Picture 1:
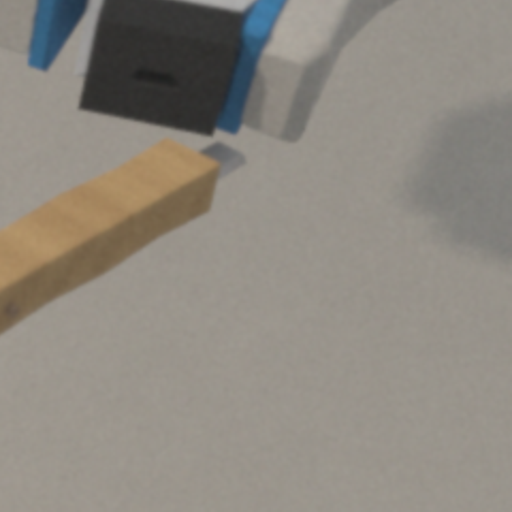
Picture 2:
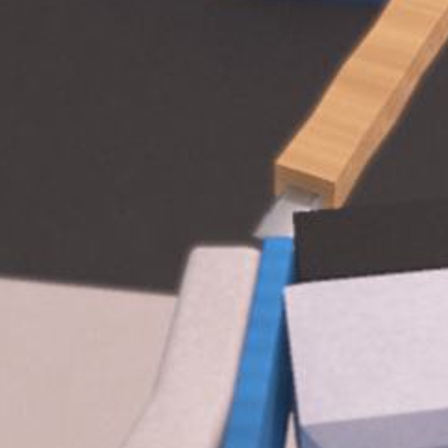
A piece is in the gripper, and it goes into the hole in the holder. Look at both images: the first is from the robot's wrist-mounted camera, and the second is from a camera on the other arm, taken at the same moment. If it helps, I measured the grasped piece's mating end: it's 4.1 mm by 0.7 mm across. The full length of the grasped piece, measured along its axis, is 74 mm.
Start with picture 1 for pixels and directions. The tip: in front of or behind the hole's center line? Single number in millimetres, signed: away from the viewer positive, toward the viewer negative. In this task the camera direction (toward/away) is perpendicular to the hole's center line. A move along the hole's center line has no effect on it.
3.8
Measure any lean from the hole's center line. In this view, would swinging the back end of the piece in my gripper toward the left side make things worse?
Yes
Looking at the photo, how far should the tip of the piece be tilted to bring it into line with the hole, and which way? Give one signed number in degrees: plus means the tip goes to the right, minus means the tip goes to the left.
-31°
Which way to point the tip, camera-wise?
Toward the camera.
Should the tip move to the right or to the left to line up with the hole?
Left
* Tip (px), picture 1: (229, 150)
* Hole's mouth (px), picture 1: (155, 79)
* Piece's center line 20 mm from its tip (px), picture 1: (94, 226)
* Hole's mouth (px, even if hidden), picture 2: (371, 245)
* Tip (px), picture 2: (272, 239)
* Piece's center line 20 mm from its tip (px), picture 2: (363, 103)
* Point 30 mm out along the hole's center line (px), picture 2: (330, 28)
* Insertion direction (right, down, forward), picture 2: [0.19, 0.70, -0.69]
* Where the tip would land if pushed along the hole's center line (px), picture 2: (277, 279)
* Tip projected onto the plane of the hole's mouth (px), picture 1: (233, 125)
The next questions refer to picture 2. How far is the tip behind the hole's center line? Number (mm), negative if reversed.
2.5
